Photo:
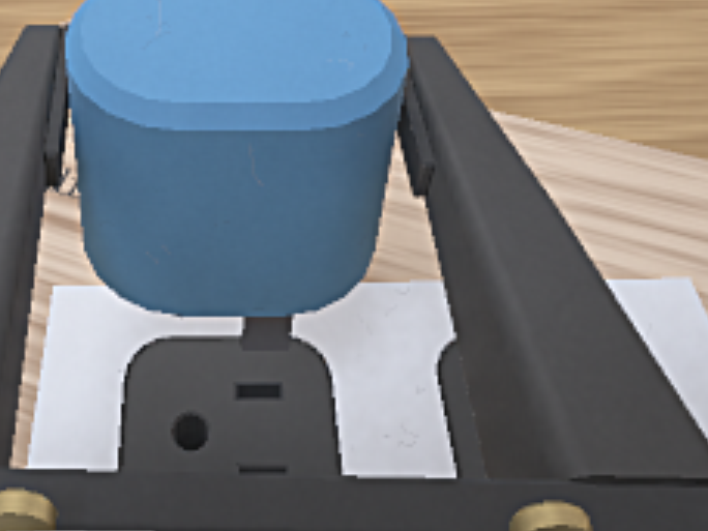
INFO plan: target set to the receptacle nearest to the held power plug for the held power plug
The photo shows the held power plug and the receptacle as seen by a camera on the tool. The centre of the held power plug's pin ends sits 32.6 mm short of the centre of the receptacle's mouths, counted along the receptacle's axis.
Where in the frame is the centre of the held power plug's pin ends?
(224, 303)
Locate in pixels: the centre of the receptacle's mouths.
(228, 431)
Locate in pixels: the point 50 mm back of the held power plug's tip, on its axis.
(235, 36)
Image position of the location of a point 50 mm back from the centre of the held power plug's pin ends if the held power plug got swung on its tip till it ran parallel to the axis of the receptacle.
(208, 38)
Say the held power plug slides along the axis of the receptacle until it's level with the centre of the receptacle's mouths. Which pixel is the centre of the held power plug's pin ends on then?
(231, 424)
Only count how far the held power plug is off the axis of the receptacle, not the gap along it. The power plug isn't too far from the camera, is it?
Yes, it is.
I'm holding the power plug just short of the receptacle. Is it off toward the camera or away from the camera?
It's off away from the camera.
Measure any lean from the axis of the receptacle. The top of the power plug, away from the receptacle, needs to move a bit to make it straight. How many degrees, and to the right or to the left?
3° to the left
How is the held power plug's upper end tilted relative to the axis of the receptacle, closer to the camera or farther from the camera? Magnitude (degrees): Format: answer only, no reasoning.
0 degrees
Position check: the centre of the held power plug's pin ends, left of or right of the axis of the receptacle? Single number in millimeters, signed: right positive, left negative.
0.6
